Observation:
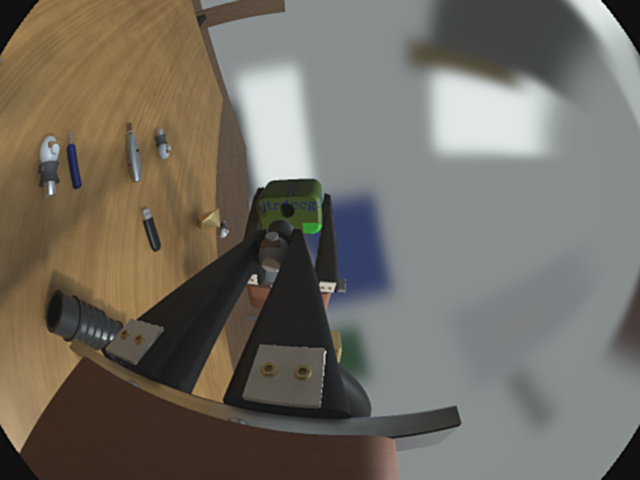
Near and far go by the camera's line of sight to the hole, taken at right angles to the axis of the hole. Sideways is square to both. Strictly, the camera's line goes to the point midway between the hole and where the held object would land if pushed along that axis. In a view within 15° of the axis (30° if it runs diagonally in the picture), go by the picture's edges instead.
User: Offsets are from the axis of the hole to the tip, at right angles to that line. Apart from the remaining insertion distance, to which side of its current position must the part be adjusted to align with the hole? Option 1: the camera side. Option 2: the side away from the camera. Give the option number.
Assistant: 1
